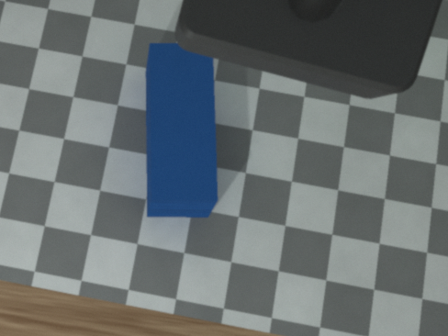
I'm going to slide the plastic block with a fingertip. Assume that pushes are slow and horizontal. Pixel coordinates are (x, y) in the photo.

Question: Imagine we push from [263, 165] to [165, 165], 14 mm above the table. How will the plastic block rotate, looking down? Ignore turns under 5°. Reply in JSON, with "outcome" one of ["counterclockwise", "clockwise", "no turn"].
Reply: {"outcome": "clockwise"}
